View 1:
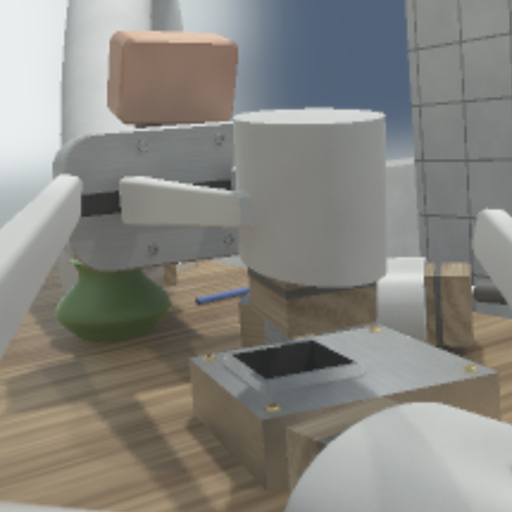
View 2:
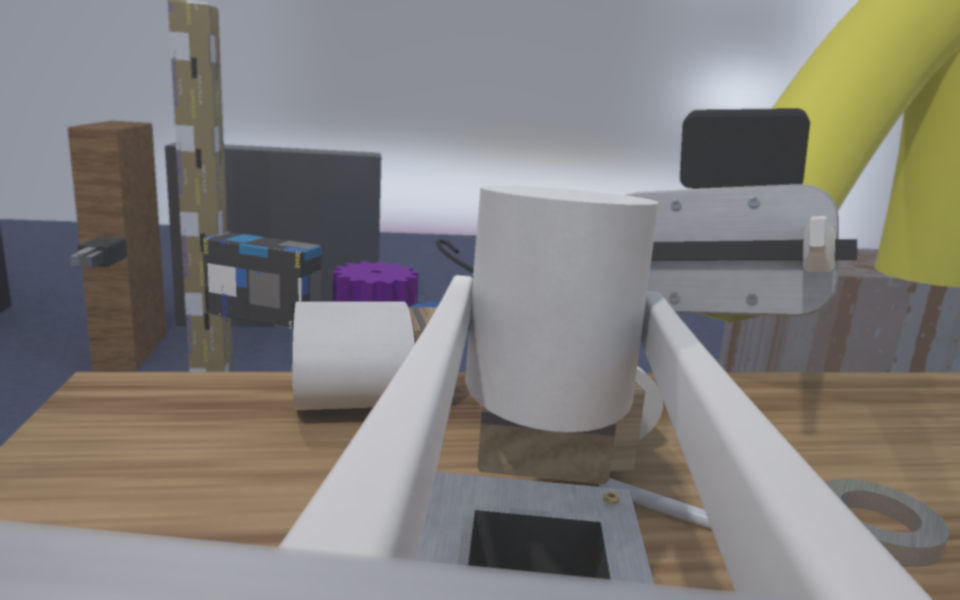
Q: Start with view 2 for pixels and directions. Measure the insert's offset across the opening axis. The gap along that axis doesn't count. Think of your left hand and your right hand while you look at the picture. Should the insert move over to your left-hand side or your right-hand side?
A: It should move over to the right-hand side.
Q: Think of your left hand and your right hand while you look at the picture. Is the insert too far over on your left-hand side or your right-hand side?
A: It's too far over on the left-hand side.
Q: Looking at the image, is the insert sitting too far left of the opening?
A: Yes
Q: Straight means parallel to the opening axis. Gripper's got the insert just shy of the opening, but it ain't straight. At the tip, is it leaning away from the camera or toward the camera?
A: Toward
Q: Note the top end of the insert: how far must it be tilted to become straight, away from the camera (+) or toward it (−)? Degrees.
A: -5°
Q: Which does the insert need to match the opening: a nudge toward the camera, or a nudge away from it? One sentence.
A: It needs a nudge toward the camera.
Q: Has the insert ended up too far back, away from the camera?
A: Yes
